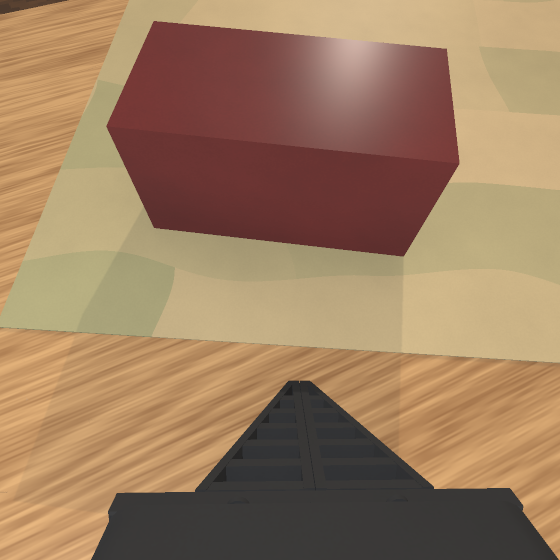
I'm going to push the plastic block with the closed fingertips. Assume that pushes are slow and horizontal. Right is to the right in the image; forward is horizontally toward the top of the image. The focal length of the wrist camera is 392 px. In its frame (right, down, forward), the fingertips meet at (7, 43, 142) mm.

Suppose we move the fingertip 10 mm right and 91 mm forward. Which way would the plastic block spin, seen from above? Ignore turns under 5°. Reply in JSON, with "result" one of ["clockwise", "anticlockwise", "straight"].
{"result": "anticlockwise"}
